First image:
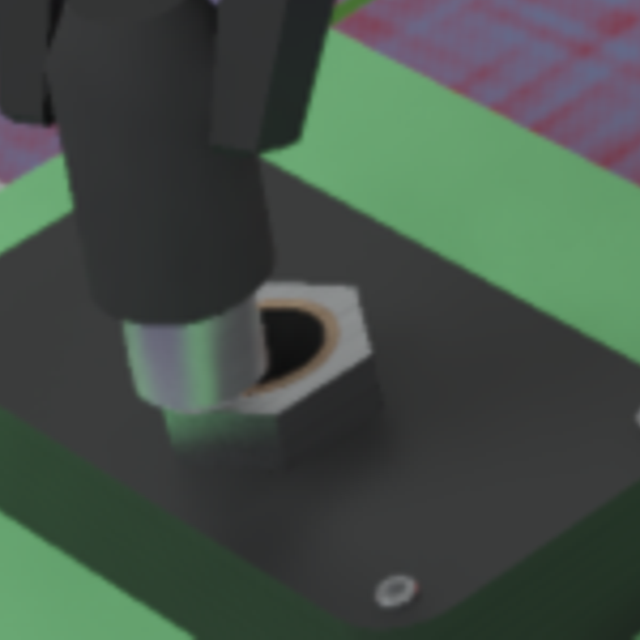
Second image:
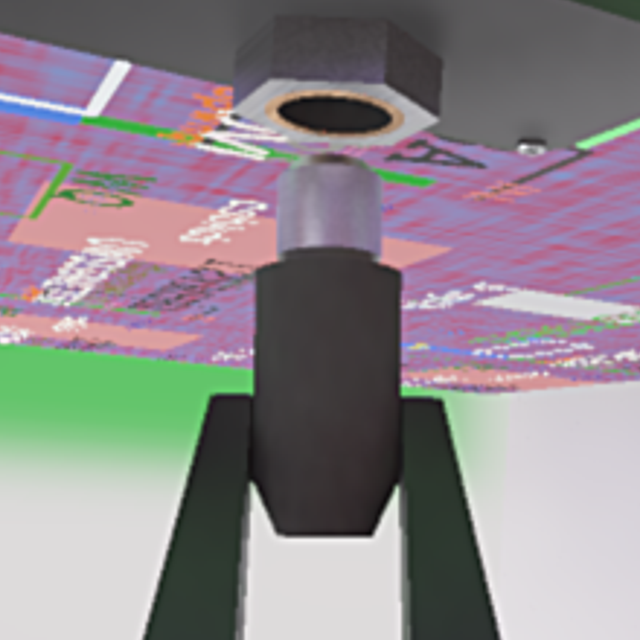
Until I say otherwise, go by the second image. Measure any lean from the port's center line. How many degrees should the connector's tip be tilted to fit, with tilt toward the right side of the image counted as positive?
3°
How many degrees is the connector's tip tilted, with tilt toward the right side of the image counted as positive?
-3°
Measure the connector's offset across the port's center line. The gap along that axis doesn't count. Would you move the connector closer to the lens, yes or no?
Yes
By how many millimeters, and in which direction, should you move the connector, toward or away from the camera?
10 mm toward the camera
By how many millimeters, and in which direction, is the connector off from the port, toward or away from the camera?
10 mm away from the camera
